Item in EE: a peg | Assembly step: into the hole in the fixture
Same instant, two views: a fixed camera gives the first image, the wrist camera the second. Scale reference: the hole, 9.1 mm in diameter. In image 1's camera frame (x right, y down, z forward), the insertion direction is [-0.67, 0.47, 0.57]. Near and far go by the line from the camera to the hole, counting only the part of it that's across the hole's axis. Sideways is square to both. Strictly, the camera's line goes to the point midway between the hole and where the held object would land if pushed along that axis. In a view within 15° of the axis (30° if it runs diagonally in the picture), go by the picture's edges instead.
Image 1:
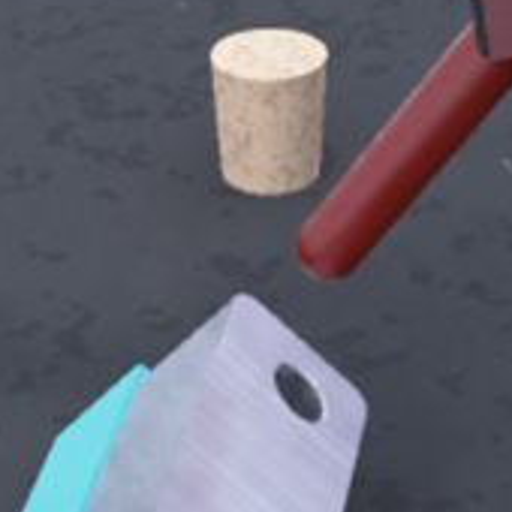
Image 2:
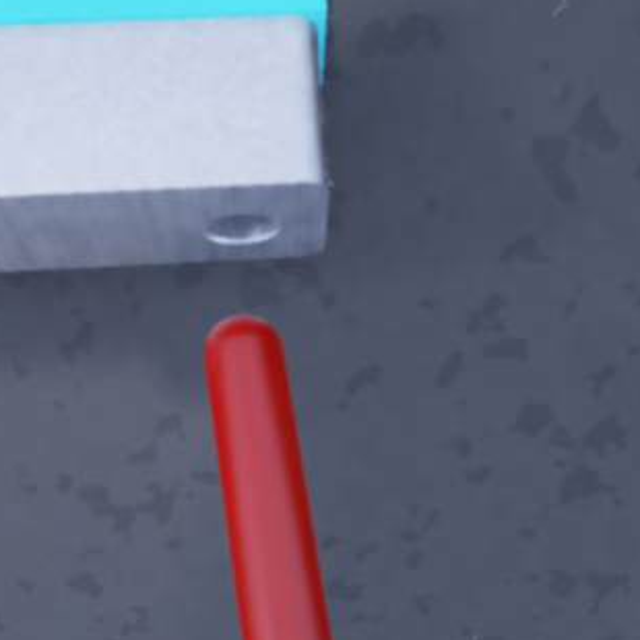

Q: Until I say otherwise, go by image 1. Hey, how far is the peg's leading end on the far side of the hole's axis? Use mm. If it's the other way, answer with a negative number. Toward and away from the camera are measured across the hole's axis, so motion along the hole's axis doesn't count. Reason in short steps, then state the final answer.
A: Image 1: tip at (310, 270), hole at (300, 393)
Image 2: tip at (238, 319), hole at (241, 229)
Let g be the gap along the axis, d the offset away from image 1's camera, and s the offset downward in image 1
s ≈ -11.6 mm
In image 1 it looks 10.9 mm out along the axis: 0.86 g + 0.51 d + 0.01 s = 10.9
In image 2 it looks -0.7 mm across the axis (right is positive): 0.96 d - 0.29 s = -0.7
Solving: g = 15.3 mm, d = -4.2 mm
Answer: -4.2
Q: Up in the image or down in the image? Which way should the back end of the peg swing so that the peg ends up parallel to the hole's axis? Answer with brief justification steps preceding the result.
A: Tip at (310, 270)
30 mm back along its center line: (457, 96)
If it were straight, that would be at (477, 126)
The difference has a component of 36.6 px up in the image
At about 8.36 px/mm, that's 36.6 / 8.36 = 4.4 mm
Its back end leans asin(4.4 / 30) = 8° that way, so its tip points down in the image
Answer: Down
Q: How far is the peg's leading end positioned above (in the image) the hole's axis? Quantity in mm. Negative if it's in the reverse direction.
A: 11.6
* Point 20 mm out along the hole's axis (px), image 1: (402, 310)
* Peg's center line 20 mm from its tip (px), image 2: (264, 493)
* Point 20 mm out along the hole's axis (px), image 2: (248, 386)
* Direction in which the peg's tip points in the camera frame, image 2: [-0.18, -0.89, 0.42]
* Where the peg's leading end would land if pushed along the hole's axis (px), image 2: (232, 191)
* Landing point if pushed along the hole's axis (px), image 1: (233, 337)
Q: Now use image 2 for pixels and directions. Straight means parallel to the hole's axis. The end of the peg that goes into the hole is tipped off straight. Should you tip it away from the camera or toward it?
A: toward
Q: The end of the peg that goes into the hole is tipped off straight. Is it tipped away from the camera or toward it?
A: away
